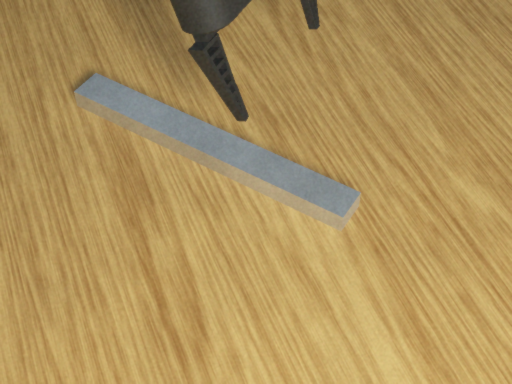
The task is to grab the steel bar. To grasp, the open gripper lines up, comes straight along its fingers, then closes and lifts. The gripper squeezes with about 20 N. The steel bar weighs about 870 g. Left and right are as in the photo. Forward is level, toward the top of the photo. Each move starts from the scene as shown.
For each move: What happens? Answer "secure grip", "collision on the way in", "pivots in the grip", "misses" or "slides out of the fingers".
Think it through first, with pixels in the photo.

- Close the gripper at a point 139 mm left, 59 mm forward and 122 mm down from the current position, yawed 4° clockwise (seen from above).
Open fingertips: (75, 171) and (152, 99)
Their height above the table: -32 mm
Way in: a finger hits the table at (138, 63).
Answer: collision on the way in

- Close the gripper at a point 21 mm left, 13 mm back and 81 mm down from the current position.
Open fingertips: (216, 209) and (282, 121)
Their height above the table: 8 mm
Way in: clear.
The fingers overlap it by 9 mm from their tips.
Width at the pads: 28 mm
Once gripped, the pads press on it head-on.
Weight: about 870 g
Center of mass: (209, 146)
That's more twist than the pads can resist.
Answer: pivots in the grip

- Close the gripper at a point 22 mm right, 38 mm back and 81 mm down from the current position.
Open fingertips: (276, 237) and (336, 143)
Their height above the table: 9 mm
Way in: clear.
The fingers overlap it by 9 mm from their tips.
Width at the pads: 28 mm
Once gripped, the pads press on it head-on.
Weight: about 870 g
Center of mass: (209, 146)
That's more twist than the pads can resist.
Answer: pivots in the grip

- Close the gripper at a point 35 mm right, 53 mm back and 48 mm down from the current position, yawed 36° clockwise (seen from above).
Open fingertips: (263, 197) and (393, 149)
Their height above the table: 42 mm
Way in: clear.
Between the pads: nothing. They close 26 mm short of it.
Answer: misses

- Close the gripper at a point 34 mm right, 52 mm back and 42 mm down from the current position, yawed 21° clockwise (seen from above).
Open fingertips: (273, 203) and (380, 131)
Their height above the table: 48 mm
Way in: clear.
Between the pads: nothing. They close 33 mm short of it.
Answer: misses

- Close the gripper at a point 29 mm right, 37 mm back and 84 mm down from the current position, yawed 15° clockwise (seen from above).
Open fingertips: (270, 229) and (360, 152)
Their height above the table: 6 mm
Way in: clear.
The fingers overlap it by 12 mm from their tips.
Width at the pads: 30 mm
Once gripped, the pads press on it about 15° from head-on.
Weight: about 870 g
Center of mass: (209, 146)
That's more twist than the pads can resist.
Answer: pivots in the grip

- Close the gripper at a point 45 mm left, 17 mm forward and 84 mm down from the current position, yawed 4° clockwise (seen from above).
Open fingertips: (182, 179) and (255, 100)
Their height above the table: 6 mm
Way in: clear.
The fingers overlap it by 12 mm from their tips.
Width at the pads: 27 mm
Once gripped, the pads press on it head-on.
Weight: about 870 g
Center of mass: (209, 146)
The pads can hold that.
Answer: secure grip

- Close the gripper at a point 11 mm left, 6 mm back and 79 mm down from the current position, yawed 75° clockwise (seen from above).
Open fingertips: (198, 143) and (330, 166)
Their height above the table: 11 mm
Way in: a finger hits the steel bar at (194, 133).
Answer: collision on the way in
